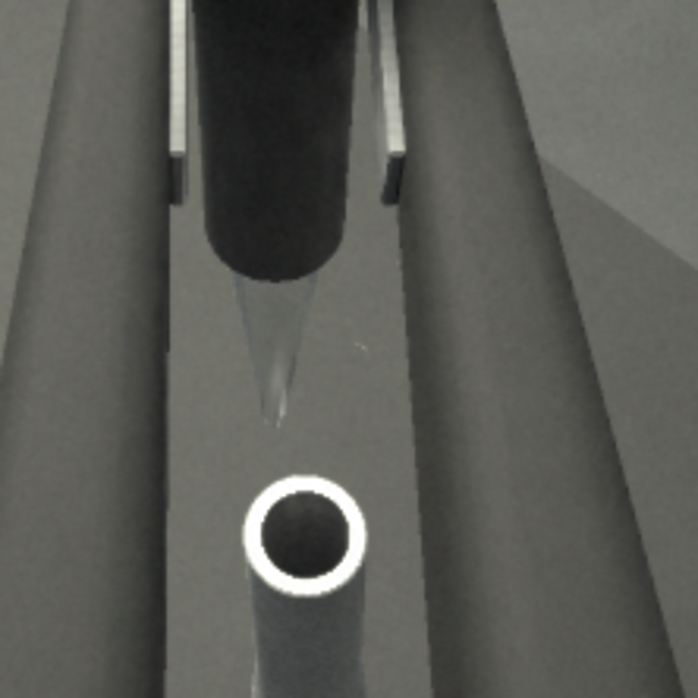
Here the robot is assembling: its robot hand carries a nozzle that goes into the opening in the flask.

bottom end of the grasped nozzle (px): (273, 418)
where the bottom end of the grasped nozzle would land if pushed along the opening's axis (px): (277, 483)
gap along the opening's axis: 20.2 mm
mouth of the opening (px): (305, 534)
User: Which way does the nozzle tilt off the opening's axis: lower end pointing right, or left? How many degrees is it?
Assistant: left, 1°
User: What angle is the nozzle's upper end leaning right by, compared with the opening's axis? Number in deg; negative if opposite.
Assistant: 1
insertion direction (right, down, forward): [0.06, 0.63, 0.77]
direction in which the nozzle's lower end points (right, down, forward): [0.03, 0.63, 0.78]
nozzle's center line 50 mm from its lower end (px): (274, 208)
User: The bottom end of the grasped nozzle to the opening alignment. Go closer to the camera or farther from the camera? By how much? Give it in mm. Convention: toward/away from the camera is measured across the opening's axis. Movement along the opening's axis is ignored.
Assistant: closer, 6.8 mm
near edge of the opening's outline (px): (307, 579)
